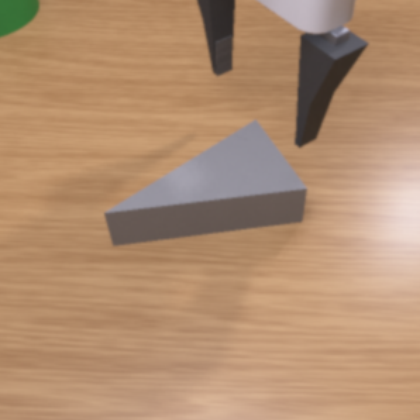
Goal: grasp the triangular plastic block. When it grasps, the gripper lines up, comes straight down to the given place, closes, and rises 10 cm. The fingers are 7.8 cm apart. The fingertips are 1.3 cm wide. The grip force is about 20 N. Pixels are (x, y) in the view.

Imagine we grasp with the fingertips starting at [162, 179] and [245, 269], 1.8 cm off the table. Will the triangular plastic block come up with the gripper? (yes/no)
yes
